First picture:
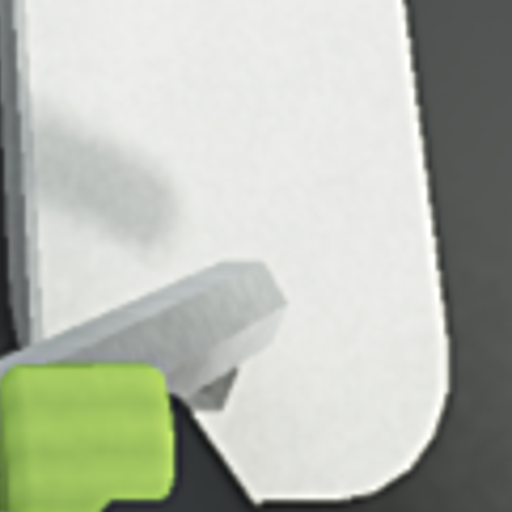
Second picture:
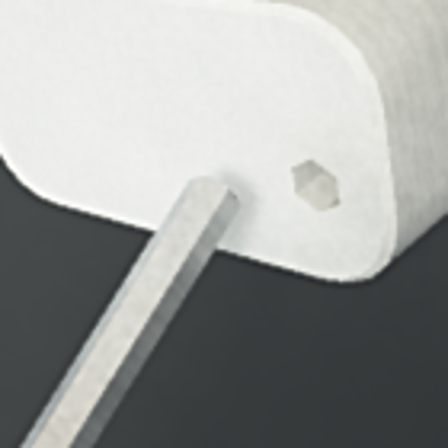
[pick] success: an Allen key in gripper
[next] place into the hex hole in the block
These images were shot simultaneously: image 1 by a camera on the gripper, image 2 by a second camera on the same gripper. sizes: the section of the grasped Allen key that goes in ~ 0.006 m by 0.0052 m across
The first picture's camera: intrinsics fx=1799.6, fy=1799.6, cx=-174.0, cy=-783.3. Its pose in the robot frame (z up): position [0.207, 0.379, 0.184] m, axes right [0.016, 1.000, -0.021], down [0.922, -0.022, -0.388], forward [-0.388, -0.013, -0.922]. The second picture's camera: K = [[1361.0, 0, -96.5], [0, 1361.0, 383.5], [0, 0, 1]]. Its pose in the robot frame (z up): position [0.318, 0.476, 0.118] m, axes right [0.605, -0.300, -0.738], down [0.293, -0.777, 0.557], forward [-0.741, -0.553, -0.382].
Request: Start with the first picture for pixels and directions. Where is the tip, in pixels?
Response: [249, 300]
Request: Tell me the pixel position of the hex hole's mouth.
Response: [197, 369]
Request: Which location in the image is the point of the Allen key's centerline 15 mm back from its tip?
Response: [188, 332]
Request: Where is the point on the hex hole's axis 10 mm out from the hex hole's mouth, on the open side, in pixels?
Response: [221, 398]
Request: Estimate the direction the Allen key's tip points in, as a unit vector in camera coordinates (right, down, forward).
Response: [0.46, 0.35, 0.82]
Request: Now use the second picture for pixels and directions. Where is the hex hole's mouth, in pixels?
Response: [315, 186]
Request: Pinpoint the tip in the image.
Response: [217, 189]
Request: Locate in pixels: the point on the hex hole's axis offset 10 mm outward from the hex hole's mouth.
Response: [252, 237]
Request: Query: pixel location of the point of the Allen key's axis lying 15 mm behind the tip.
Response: [139, 313]
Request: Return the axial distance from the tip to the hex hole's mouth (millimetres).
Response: 7.8 mm
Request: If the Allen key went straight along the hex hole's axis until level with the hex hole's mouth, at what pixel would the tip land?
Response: [266, 150]
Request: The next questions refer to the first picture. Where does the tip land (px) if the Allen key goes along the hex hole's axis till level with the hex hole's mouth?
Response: [229, 283]
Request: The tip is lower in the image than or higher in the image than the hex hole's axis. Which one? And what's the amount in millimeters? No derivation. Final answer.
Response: Higher, 5.7 mm
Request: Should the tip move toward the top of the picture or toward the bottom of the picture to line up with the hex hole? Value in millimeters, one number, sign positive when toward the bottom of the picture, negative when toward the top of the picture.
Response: 5.7
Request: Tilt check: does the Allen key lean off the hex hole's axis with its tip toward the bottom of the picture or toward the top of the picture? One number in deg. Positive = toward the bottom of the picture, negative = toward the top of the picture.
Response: 0
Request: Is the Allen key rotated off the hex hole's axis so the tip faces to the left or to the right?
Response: Right
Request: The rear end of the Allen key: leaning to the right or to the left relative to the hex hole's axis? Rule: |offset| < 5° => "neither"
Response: Left
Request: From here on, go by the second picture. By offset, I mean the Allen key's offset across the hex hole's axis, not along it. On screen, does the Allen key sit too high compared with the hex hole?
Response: Yes
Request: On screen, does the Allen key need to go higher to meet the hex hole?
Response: No
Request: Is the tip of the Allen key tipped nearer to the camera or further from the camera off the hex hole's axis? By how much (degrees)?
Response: Nearer, 18°
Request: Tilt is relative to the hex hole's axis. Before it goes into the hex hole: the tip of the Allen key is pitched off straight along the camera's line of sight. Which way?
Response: Toward the lens
